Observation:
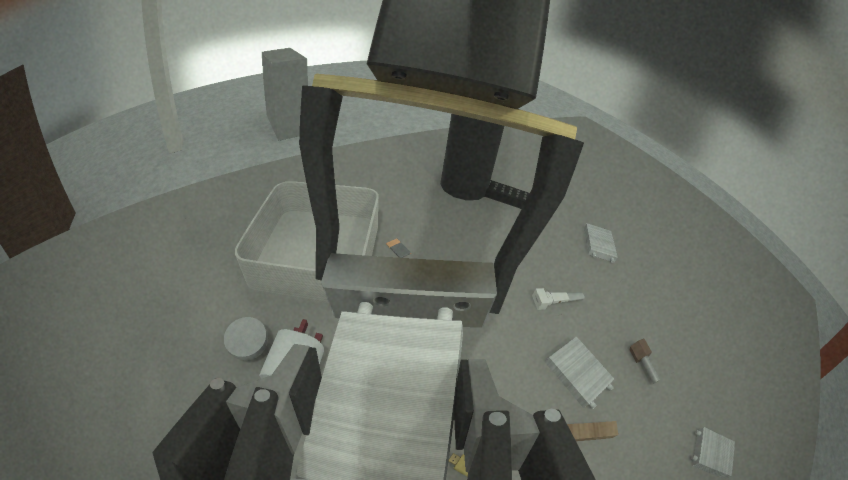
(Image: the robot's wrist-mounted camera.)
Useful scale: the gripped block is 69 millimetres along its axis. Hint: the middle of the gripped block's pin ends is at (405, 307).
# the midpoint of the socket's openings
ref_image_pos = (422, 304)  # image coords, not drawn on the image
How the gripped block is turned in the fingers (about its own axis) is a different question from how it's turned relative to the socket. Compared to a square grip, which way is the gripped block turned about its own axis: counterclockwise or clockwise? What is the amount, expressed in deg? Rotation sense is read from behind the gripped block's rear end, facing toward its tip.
9.6 degrees counterclockwise
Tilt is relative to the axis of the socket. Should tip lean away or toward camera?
away
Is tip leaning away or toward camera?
toward
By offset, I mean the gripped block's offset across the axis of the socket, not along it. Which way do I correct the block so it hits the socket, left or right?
right
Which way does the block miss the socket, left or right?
left
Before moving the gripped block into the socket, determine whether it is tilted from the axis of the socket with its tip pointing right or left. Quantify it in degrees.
5.6 degrees right
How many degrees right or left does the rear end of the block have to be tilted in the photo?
5.6° right.
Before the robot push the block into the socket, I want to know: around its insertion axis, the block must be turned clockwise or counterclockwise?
Clockwise
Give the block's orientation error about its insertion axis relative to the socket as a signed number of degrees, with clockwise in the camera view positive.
-9.5°
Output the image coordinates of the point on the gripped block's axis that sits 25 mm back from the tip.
(392, 369)
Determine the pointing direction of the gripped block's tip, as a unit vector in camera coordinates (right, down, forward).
[0.14, -0.74, 0.66]
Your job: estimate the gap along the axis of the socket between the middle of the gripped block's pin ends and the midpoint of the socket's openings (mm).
2.2
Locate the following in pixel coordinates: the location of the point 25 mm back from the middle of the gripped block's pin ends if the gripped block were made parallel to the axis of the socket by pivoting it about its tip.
(399, 369)
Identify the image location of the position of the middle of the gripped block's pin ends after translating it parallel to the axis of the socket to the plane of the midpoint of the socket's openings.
(405, 302)
